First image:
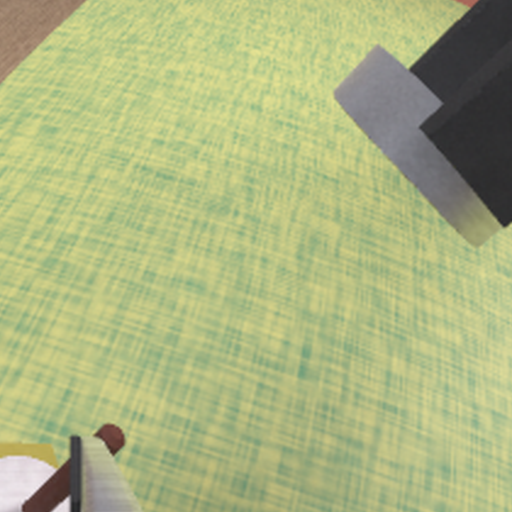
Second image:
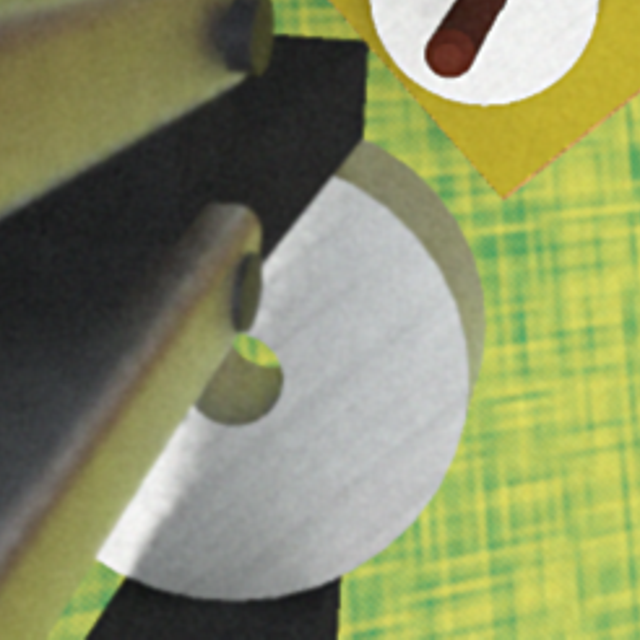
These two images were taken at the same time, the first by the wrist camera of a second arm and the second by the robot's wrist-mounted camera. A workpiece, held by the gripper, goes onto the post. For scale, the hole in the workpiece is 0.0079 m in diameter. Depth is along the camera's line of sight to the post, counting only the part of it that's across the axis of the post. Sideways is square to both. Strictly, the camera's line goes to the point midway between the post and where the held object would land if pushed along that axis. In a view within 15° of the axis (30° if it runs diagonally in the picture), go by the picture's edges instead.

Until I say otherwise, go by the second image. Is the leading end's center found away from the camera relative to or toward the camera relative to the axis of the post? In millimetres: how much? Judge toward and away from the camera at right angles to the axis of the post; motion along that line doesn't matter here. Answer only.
3.9 mm away
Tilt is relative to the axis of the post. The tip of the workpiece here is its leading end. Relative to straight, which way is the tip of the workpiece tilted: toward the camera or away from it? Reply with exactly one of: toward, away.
away
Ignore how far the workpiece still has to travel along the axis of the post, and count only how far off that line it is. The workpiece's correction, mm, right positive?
1.4 mm
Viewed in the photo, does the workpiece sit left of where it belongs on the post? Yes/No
Yes
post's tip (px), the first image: (117, 432)
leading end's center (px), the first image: (408, 166)
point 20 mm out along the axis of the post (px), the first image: (166, 384)
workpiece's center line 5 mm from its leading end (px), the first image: (427, 149)
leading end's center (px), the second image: (271, 323)
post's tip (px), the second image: (448, 57)
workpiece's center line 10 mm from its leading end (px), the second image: (242, 366)
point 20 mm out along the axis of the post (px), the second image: (426, 93)
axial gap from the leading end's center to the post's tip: 89.4 mm
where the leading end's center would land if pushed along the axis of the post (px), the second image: (425, 75)
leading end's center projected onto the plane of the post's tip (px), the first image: (129, 432)
